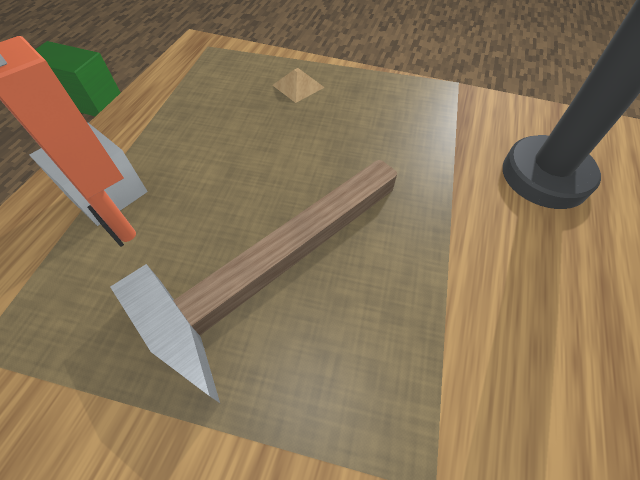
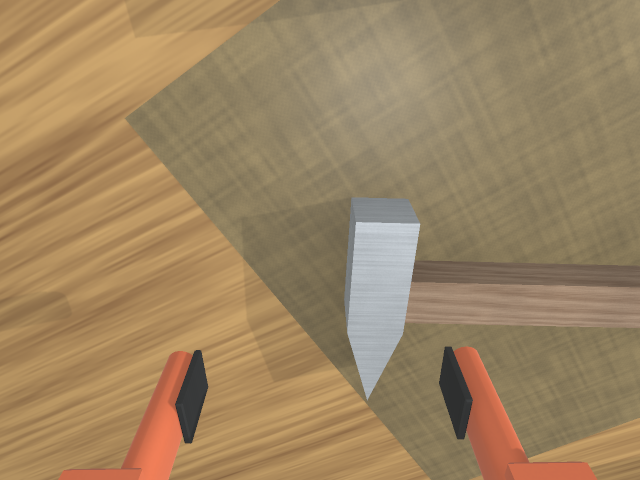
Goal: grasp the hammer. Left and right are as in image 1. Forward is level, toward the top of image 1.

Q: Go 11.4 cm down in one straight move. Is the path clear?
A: No.
